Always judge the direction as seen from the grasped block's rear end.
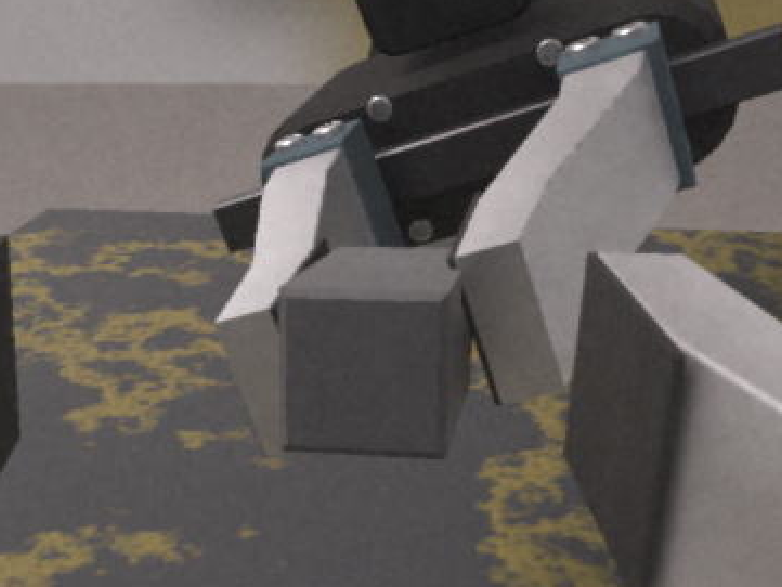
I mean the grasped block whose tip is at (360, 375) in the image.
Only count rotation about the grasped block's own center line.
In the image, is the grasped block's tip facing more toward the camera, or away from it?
Toward
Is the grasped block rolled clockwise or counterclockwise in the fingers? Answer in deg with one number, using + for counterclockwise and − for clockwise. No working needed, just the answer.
17
